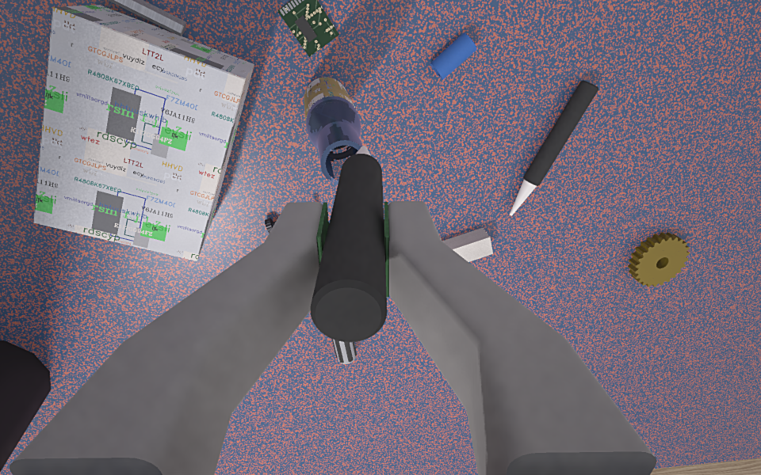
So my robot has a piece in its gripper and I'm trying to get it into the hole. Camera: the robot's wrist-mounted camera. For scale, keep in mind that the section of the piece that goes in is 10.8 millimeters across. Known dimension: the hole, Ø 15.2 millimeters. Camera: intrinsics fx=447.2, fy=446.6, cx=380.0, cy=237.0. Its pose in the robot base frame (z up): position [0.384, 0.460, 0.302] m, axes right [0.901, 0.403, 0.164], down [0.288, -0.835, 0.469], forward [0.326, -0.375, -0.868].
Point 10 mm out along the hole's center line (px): (347, 172)

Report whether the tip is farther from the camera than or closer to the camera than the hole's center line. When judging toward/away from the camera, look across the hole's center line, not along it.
Closer

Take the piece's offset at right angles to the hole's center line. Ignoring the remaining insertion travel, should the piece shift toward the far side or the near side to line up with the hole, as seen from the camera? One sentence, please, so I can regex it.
It should shift toward the far side.

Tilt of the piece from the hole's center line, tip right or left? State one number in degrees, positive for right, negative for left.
8
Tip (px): (363, 148)
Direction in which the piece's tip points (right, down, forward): [-0.01, -0.45, 0.89]

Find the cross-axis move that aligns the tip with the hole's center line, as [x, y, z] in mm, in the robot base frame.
[-3.8, -9.5, 0.0]
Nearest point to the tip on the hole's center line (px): (345, 167)
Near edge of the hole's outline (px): (338, 146)

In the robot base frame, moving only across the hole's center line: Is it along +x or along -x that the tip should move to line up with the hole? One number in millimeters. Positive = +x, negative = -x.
-3.8
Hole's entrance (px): (344, 163)
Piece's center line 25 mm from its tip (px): (362, 168)

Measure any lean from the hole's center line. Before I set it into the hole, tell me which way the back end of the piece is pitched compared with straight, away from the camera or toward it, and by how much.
Toward the camera by 4°
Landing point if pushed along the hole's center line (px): (362, 145)

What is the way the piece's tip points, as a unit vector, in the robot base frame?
[0.15, 0.04, -0.99]

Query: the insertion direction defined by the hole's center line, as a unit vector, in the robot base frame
[0.00, 0.00, -1.00]
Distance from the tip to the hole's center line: 10.3 mm
